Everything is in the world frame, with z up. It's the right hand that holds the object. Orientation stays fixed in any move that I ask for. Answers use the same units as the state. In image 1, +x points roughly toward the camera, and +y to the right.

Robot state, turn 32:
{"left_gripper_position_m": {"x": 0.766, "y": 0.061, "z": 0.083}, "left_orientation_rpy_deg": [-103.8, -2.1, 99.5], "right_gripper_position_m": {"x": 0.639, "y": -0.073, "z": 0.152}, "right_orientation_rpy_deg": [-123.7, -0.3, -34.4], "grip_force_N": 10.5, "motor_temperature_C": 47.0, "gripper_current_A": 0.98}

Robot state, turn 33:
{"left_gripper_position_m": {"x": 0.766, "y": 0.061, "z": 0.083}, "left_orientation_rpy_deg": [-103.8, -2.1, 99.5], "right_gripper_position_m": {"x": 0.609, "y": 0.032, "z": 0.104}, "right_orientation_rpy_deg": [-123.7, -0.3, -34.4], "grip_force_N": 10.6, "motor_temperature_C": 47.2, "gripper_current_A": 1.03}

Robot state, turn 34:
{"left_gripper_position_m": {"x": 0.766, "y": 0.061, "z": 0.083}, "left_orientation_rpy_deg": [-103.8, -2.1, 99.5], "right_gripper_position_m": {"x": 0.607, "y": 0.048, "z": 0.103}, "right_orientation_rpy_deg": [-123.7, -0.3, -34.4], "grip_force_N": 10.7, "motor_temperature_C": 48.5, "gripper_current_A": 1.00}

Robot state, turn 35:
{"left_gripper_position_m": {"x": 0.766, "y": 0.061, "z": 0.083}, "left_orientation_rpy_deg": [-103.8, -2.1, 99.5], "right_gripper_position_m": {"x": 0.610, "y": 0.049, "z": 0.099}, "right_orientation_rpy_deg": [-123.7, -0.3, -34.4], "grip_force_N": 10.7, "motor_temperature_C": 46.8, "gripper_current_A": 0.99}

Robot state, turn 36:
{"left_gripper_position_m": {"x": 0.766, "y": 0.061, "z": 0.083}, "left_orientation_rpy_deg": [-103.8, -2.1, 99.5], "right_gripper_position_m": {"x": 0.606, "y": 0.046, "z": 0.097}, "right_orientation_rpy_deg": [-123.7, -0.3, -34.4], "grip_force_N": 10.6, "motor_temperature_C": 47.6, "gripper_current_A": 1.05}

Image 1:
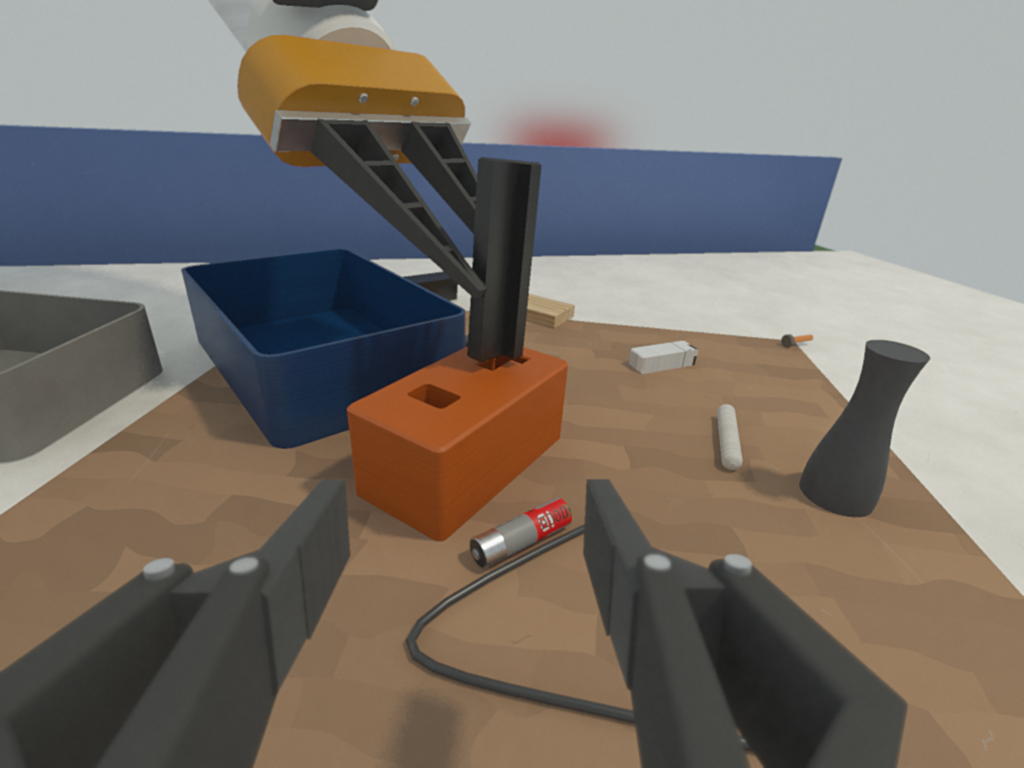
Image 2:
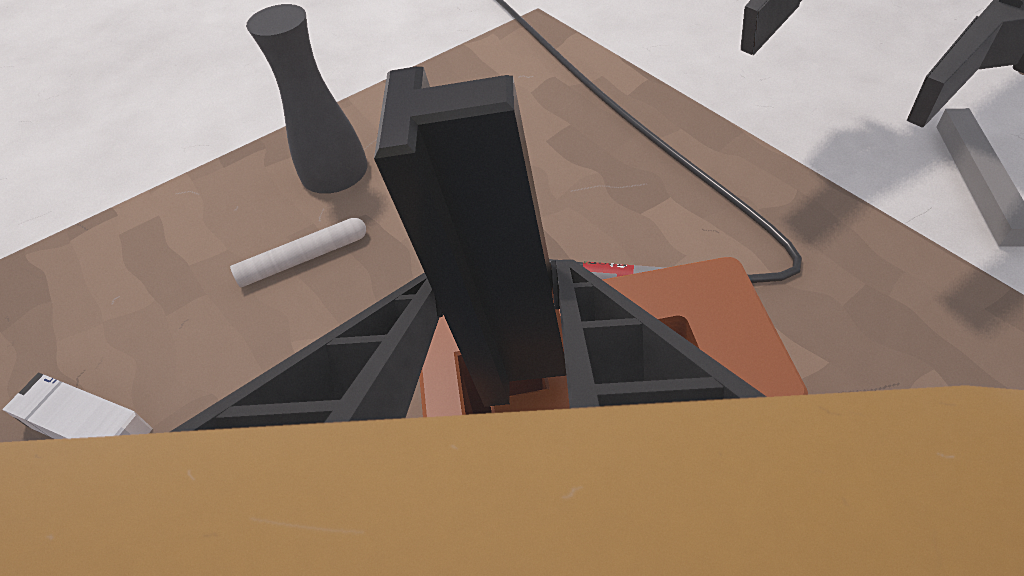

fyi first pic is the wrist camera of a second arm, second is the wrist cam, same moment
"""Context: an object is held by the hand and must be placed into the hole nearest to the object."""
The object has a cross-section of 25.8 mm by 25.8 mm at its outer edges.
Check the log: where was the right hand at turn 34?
{"x": 0.607, "y": 0.048, "z": 0.103}
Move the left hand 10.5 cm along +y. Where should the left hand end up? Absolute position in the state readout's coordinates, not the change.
{"x": 0.766, "y": 0.166, "z": 0.083}
